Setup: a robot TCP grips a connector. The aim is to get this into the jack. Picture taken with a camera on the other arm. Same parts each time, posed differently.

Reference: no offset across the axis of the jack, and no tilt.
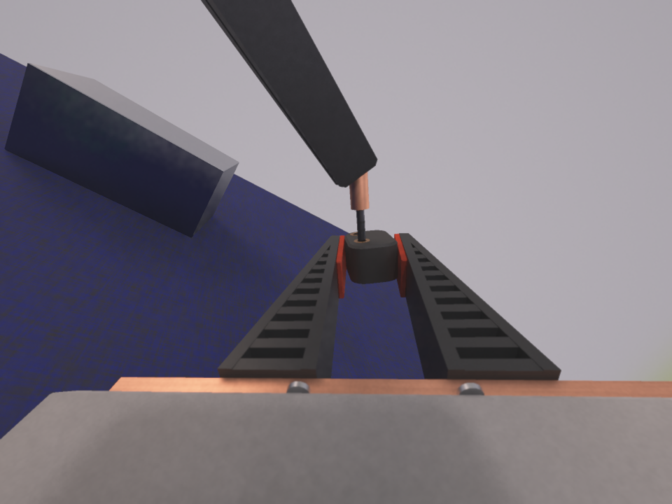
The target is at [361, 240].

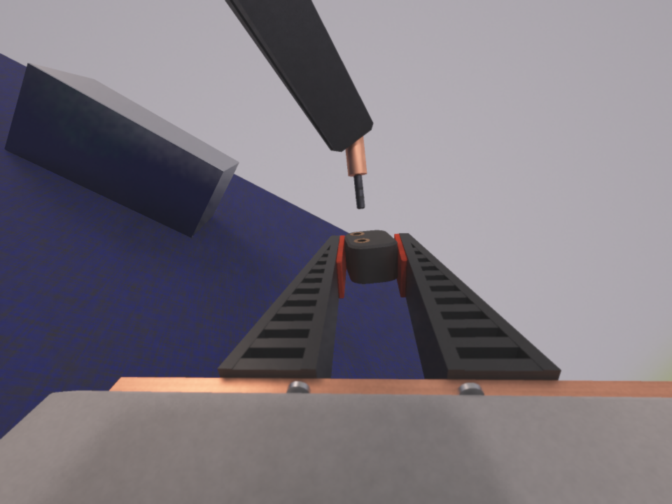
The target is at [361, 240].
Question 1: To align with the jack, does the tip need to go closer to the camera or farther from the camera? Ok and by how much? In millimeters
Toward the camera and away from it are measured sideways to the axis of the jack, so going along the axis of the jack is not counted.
Farther, 2.7 mm
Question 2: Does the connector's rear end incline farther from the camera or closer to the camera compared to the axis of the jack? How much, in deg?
Farther, 11°

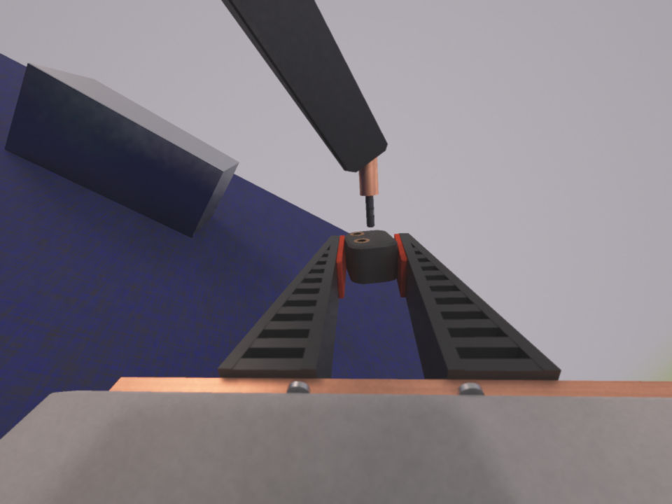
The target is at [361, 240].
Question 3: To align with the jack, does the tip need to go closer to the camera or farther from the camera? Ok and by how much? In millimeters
Closer, 1.9 mm
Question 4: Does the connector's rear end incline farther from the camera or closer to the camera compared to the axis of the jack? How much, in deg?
0°
